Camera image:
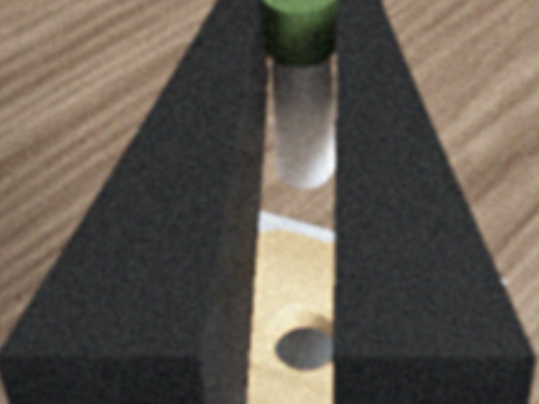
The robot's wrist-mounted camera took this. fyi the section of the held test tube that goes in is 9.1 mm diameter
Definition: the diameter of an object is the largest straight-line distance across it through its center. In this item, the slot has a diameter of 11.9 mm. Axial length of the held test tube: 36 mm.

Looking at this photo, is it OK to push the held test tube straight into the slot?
Yes. It's lined up and straight, so push it straight in.
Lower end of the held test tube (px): [304, 168]
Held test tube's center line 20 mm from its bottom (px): [301, 72]
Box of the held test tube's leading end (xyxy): [279, 149, 330, 188]
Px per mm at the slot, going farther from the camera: 5.0
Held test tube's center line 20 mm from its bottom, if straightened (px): [304, 70]
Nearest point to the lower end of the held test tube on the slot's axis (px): [304, 168]
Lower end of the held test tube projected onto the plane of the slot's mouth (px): [304, 336]
